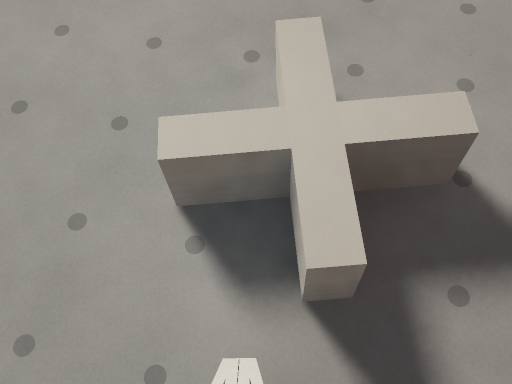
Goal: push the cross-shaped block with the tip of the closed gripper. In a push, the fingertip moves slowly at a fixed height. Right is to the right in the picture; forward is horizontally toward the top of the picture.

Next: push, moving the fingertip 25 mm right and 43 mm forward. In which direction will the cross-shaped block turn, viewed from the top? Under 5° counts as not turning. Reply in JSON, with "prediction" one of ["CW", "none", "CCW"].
{"prediction": "CCW"}

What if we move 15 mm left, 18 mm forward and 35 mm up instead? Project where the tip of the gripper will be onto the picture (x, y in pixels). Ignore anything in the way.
(159, 251)
